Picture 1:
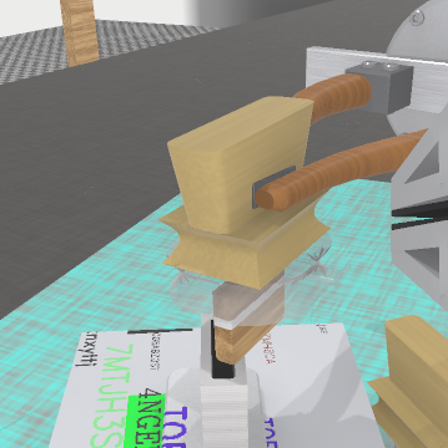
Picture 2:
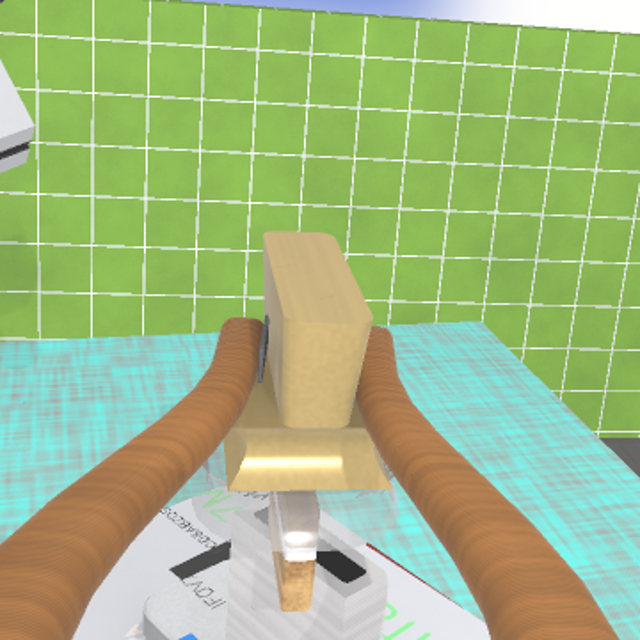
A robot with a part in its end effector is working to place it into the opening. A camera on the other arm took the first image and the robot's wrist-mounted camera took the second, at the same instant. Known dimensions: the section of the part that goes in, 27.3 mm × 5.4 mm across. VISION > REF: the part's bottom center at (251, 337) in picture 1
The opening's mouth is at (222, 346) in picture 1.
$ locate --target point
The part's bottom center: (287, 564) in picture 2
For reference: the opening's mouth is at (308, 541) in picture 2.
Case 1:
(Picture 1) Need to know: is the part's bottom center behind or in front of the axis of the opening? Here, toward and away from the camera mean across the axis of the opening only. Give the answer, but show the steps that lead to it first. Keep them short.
Picture 1: bottom at (251, 337), opening at (222, 346)
Picture 2: bottom at (287, 564), opening at (308, 541)
Let g be the gap along the axis, d the offset away from picture 1's camera, and s the offset to the right in picture 1
s ≈ 7.7 mm
In picture 1 it looks 2.1 mm out along the axis: 0.83 g + 0.56 d - 0.01 s = 2.1
In picture 2 it looks -4.2 mm out along the axis: 0.82 g - 0.43 d - 0.38 s = -4.2
Solving: g = 0.3 mm, d = 3.5 mm
So: behind
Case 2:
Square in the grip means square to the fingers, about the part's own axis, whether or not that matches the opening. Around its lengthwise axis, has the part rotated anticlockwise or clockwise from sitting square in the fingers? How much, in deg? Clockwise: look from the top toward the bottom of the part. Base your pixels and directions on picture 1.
anticlockwise, 8°
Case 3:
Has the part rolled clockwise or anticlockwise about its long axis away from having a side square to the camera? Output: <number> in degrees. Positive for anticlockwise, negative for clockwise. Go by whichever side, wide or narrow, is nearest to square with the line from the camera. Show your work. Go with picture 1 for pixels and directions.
Across its bottom, its midline runs from (243, 334) to (260, 340)
Square to the camera, that would run from (241, 337) to (261, 337)
So it's rolled about 31° clockwise
So: -31
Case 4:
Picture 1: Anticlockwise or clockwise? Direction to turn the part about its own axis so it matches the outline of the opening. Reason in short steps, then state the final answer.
Across its bottom, its midline runs from (243, 334) to (260, 340)
Matched to the opening, that would run from (242, 337) to (261, 336)
So it's rolled about 34° clockwise
So: anticlockwise
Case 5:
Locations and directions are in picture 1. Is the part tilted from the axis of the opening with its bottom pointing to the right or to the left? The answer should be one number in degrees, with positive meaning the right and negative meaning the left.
+1
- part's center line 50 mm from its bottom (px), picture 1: (247, 152)
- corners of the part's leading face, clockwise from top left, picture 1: (216, 359), (267, 312), (284, 316), (234, 365)
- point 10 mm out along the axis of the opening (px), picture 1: (221, 313)
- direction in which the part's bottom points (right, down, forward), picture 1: [0.05, 0.88, 0.47]
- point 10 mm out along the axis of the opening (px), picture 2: (311, 496)
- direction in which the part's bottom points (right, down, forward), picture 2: [-0.09, 0.96, 0.27]
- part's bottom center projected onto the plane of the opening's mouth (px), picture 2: (287, 566)
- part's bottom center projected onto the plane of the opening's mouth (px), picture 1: (251, 338)
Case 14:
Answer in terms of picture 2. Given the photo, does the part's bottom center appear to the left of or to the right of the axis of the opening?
left
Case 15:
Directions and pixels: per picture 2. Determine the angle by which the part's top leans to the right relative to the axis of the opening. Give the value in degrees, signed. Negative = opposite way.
+1
